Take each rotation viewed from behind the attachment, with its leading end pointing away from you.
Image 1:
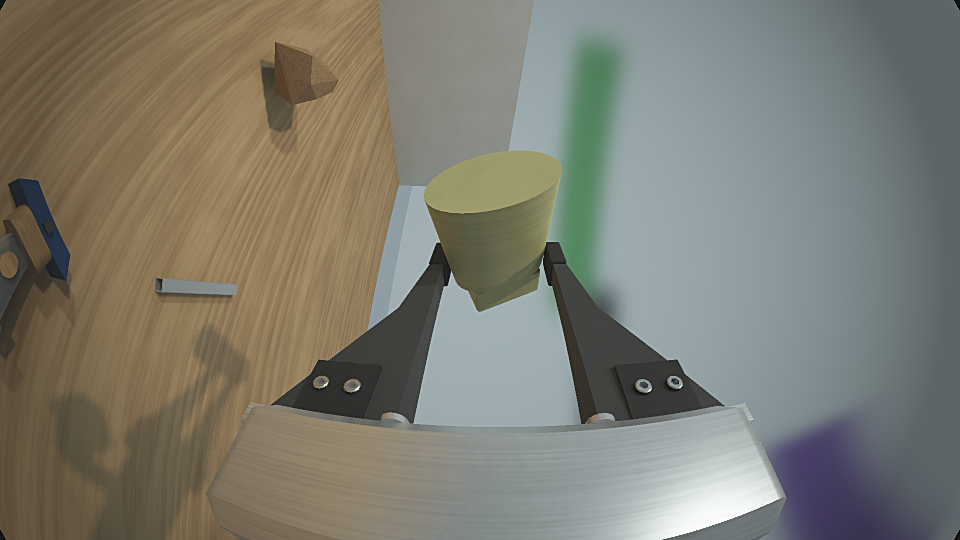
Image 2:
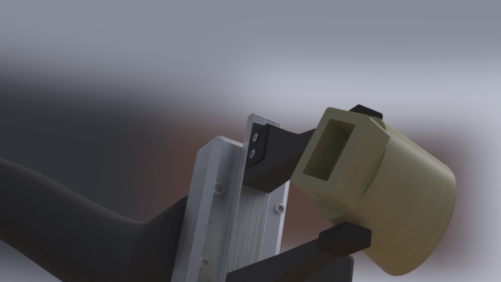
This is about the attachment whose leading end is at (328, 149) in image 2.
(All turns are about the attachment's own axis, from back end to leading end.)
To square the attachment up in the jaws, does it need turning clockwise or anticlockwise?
Clockwise
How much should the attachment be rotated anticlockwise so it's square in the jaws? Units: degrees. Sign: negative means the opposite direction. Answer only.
-23
